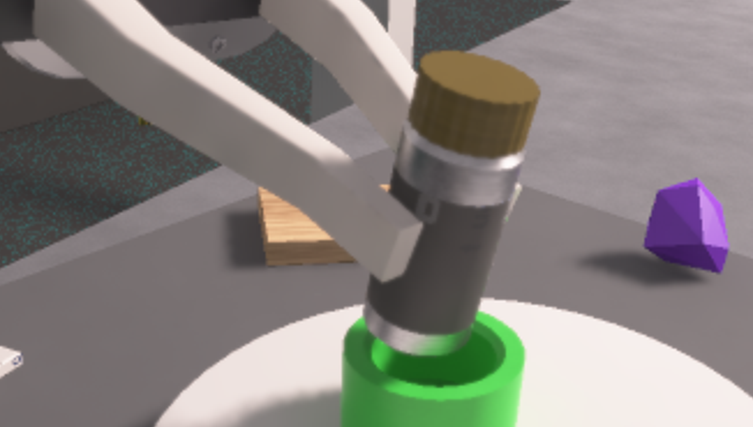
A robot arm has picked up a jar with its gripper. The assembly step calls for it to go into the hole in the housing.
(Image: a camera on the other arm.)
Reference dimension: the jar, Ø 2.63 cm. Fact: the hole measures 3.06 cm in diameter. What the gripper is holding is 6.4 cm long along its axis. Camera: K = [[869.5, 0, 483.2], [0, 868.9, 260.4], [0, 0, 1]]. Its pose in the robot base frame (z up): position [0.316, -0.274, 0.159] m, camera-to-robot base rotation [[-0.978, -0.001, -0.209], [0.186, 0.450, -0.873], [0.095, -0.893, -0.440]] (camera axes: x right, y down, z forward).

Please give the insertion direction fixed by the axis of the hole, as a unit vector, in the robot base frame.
[0.00, 0.00, -1.00]

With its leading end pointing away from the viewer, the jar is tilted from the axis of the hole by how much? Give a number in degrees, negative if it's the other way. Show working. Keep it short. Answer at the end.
If it were straight, the jar would be seen about 59° from end-on
It's seen about 53° from end-on
Its top leans 59 - 53 = 6° toward the viewer, so its leading end points away from the viewer
So: 6

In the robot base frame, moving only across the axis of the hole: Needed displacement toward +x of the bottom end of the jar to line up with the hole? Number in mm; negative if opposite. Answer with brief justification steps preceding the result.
Move to the right ≈ 4.9 mm, along [-0.99, 0.17, 0.00]
Move away from the viewer ≈ 0.5 mm, along [-0.17, -0.99, 0.00]
x: 4.9 × -0.99 + 0.5 × -0.17 = -4.9 mm
So: -4.9

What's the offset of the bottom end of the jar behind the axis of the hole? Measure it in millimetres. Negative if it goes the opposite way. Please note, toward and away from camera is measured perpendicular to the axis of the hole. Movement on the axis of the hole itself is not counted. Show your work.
Leading end at x=415, y=326, hole at x=435, y=346
Gap along the axis ≈ 5.5 mm
Pushed straight in, it lands at x=414, y=345
Its miss has a component of 1.1 px toward the viewer
Scale that way ≈ 2.2 px/mm
Offset = 1.1 / 2.2 = 0.5 mm
So: -0.5

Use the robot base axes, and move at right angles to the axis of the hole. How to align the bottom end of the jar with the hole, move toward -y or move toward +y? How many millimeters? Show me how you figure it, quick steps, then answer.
Move to the right ≈ 4.9 mm, along [-0.99, 0.17, 0.00]
Move away from the viewer ≈ 0.5 mm, along [-0.17, -0.99, 0.00]
y: 4.9 × 0.17 + 0.5 × -0.99 = 0.3 mm
So: +y, 0.3 mm

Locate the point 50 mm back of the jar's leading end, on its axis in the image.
x=464, y=140

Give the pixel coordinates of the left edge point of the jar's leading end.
x=369, y=317

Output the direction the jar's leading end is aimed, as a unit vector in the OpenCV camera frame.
[-0.24, 0.82, 0.52]

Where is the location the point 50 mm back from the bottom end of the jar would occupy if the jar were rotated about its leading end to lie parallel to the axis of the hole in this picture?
x=430, y=125

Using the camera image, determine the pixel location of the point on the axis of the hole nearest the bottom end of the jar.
x=436, y=326

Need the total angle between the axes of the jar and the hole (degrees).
11°
